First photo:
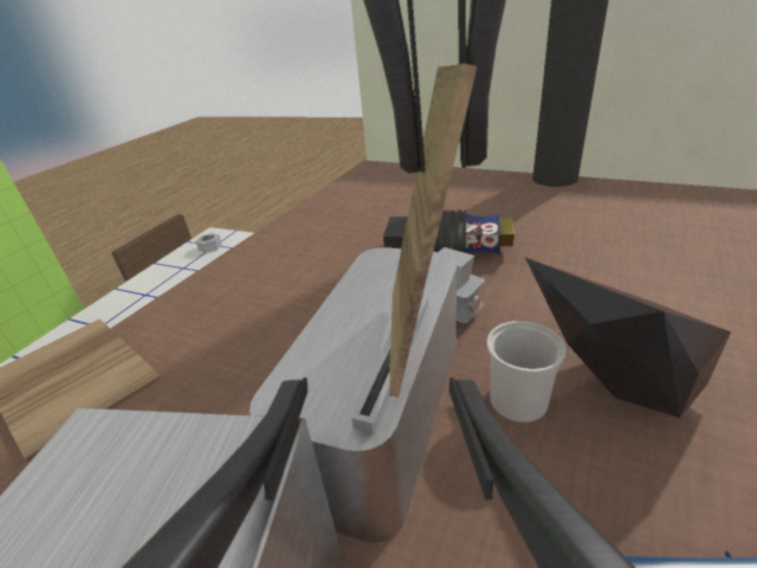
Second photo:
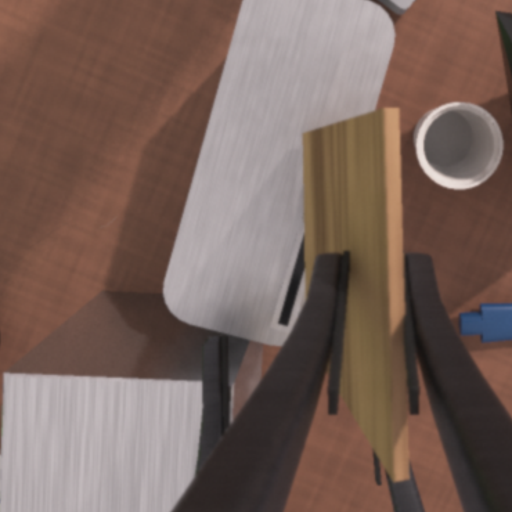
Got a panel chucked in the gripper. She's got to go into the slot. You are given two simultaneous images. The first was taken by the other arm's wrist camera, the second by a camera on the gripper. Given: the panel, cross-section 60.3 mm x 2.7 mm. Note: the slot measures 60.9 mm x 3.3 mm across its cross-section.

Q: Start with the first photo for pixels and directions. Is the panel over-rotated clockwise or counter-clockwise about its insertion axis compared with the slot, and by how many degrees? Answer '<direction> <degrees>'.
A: counter-clockwise 17

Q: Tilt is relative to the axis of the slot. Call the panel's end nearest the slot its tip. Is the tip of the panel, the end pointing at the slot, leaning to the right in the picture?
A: No

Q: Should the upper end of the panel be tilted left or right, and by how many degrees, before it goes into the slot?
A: Left, 14 degrees

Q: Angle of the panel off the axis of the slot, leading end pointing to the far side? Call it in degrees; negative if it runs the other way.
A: -6

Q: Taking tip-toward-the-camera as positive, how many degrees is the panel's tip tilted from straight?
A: 6 degrees

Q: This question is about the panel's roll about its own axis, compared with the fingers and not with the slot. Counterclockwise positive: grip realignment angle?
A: -2°
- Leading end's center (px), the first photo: (394, 336)
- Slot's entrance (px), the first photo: (396, 345)
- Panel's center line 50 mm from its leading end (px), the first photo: (426, 189)
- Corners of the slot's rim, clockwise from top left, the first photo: (415, 294), (423, 295), (369, 416), (358, 414)
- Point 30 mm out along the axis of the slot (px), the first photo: (389, 270)
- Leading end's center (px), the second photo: (308, 234)
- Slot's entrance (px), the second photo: (310, 231)
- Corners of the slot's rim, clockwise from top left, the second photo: (332, 133), (343, 136), (287, 326), (277, 323)
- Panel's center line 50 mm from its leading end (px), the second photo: (349, 260)
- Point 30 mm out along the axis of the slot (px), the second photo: (302, 260)
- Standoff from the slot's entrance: 4 mm
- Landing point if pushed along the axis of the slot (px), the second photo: (309, 230)
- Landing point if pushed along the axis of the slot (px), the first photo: (395, 345)

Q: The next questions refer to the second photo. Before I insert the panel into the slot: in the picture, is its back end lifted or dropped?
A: Lifted

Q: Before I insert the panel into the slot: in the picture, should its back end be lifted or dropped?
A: Dropped
